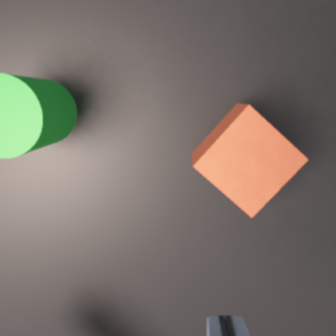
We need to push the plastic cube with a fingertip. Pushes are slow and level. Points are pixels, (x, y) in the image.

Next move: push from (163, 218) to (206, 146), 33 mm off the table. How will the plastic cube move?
It slides, and turns clockwise by about 25° (seen from above).
